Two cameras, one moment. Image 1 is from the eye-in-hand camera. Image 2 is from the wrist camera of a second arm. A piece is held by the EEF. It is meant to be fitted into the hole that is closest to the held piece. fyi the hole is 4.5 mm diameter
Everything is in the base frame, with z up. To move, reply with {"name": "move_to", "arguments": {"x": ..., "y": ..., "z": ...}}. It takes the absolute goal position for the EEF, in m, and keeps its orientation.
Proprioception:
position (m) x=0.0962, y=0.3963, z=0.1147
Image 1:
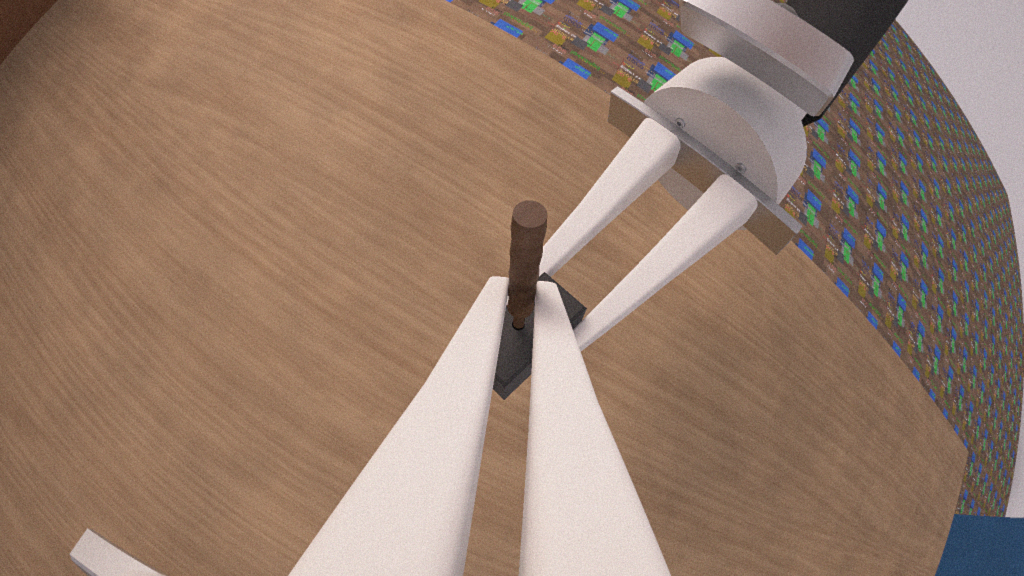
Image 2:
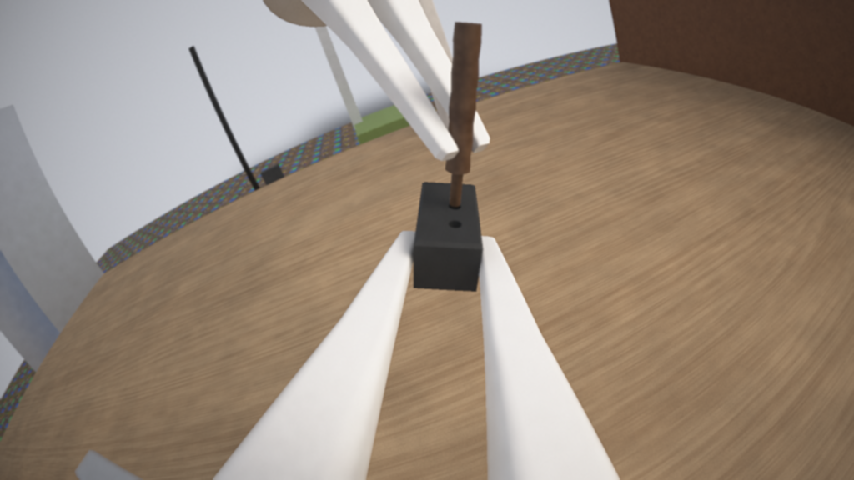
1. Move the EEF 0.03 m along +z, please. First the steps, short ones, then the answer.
Now at x=0.0962, y=0.3963, z=0.1147
Move by x=0.0000, y=0.0000, z=0.0300
x: 0.0962 + 0.0000 = 0.0962
y: 0.3963 + 0.0000 = 0.3963
z: 0.1147 + 0.0300 = 0.1447
So: {"name": "move_to", "arguments": {"x": 0.0962, "y": 0.3963, "z": 0.1447}}
